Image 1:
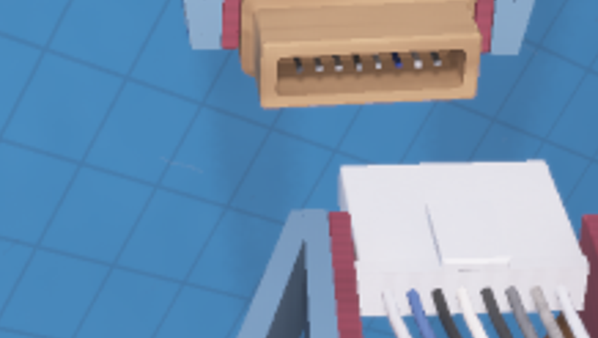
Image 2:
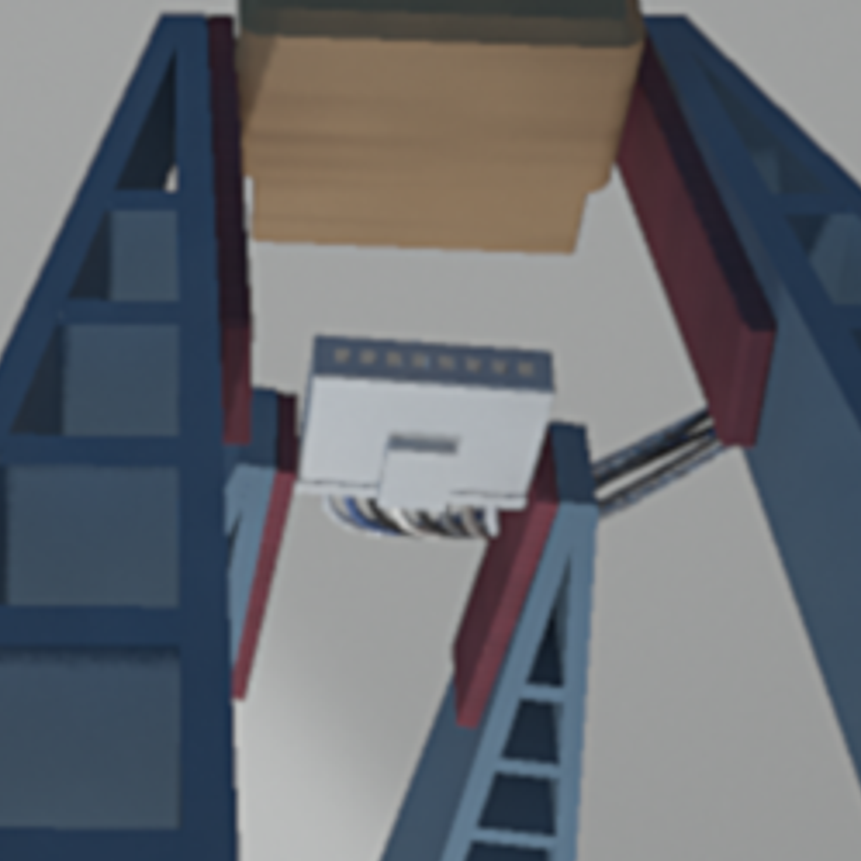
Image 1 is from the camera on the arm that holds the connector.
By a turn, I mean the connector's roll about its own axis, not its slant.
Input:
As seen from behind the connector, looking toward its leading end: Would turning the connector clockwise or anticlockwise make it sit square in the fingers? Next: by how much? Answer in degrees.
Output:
0°
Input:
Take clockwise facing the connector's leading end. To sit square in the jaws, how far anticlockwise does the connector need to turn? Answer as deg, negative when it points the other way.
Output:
0
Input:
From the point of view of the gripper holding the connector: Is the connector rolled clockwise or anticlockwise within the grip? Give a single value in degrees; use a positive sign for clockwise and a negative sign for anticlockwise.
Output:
0
